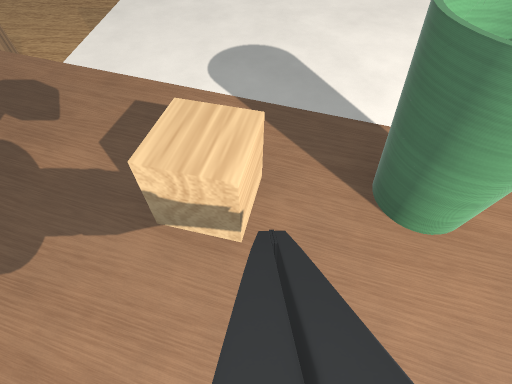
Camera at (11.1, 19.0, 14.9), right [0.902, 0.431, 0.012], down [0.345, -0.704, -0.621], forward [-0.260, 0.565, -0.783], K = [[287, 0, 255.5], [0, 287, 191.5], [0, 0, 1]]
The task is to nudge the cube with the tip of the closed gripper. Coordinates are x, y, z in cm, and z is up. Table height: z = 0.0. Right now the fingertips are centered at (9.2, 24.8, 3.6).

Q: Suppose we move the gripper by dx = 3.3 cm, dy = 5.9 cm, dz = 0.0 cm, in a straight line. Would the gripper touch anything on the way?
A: No
